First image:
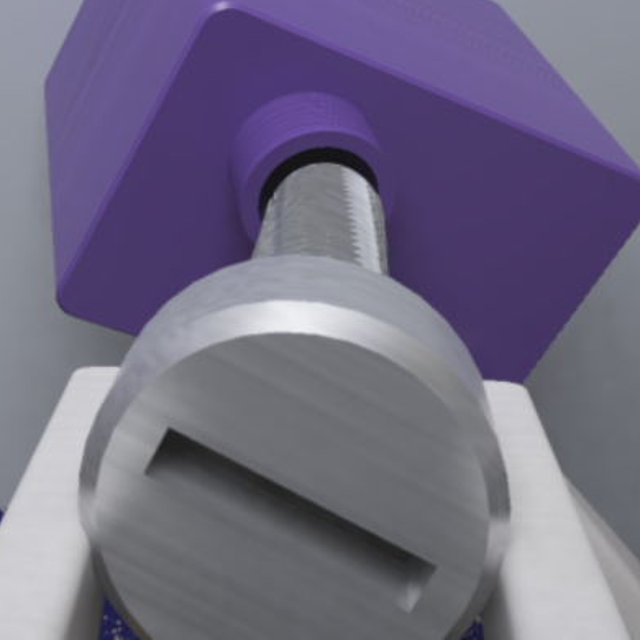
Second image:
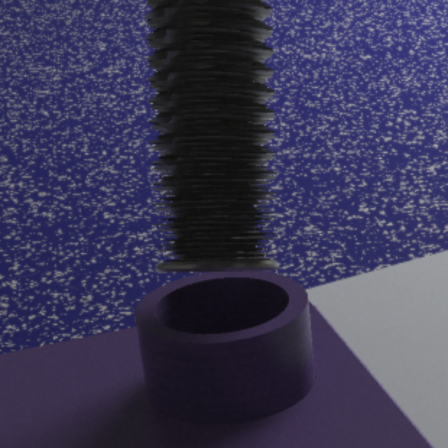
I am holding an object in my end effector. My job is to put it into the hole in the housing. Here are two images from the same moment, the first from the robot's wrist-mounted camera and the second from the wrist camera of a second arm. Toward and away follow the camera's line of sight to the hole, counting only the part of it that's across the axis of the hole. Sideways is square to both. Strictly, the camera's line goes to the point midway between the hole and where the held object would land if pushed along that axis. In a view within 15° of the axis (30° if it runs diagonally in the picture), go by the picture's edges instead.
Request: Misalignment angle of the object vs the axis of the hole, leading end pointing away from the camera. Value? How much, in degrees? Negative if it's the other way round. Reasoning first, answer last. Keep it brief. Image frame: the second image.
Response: If it were straight, the object would be seen about 67° from end-on
It's seen about 90° from end-on
Its back end leans 90 - 67 = 23° away from the camera, so its leading end points towards the camera
So: -23
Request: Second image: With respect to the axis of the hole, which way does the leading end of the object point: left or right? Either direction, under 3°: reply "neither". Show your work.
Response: Leading end at [217, 271]
30 mm back along its center line: [210, 30]
If it were straight, that would be at [188, 33]
The difference has a component of 22.8 px right
At about 8.46 px/mm, that's 22.8 / 8.46 = 2.7 mm
Its back end leans asin(2.7 / 30) = 5° that way, so its leading end points left
So: left
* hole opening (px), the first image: [318, 200]
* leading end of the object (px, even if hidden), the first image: [325, 218]
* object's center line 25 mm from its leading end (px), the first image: [319, 271]
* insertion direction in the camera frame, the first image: [-0.16, -0.49, 0.86]
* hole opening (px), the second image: [222, 304]
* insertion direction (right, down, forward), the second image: [0.03, 0.89, 0.45]
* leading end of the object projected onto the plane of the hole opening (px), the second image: [221, 304]
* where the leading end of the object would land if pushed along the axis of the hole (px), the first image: [318, 200]
